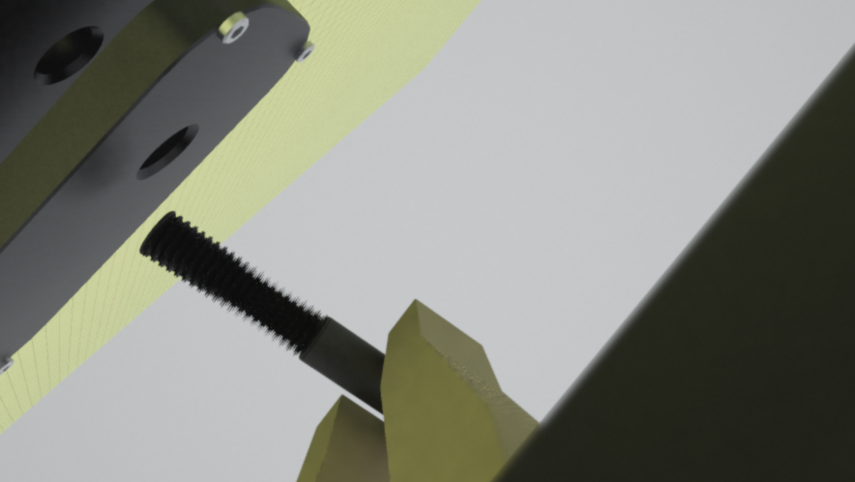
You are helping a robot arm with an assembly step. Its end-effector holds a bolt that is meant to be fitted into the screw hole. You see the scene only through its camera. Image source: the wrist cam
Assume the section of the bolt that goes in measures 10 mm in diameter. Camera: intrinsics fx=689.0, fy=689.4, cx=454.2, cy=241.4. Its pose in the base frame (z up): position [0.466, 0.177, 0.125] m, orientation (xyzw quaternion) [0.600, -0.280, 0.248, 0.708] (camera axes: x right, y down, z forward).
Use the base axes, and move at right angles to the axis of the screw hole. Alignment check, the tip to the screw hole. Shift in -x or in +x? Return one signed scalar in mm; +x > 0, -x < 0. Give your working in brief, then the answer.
Move down in the image ≈ -11.3 mm, along [-0.94, 0.33, 0.00]
Move away from the camera ≈ -7.1 mm, along [-0.33, -0.94, 0.00]
x: -11.3 × -0.94 + -7.1 × -0.33 = 13.0 mm
Final answer: 13.0
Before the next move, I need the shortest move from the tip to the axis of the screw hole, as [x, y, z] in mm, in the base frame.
[13.0, 3.0, 0.0]
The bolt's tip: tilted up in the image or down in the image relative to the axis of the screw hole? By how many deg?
10° down
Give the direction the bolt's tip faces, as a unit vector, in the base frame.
[-0.16, 0.06, -0.99]
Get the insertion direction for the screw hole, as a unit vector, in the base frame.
[0.00, 0.00, -1.00]
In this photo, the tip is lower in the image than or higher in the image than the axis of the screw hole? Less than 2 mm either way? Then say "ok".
lower
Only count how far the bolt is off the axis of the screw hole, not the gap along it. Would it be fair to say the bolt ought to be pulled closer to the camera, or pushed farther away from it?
pulled
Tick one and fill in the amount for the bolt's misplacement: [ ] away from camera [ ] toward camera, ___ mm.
Away from camera, 7.1 mm
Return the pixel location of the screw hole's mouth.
(168, 152)
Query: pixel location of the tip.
(156, 231)
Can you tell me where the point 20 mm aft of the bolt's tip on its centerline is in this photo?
(249, 294)
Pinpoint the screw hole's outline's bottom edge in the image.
(142, 174)
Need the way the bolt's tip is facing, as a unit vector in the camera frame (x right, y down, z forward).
[-0.80, -0.58, -0.16]
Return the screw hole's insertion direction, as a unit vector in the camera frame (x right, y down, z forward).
[-0.69, -0.71, -0.12]
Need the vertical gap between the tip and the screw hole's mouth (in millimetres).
7.3
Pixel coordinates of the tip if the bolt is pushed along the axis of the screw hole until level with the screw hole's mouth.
(125, 202)
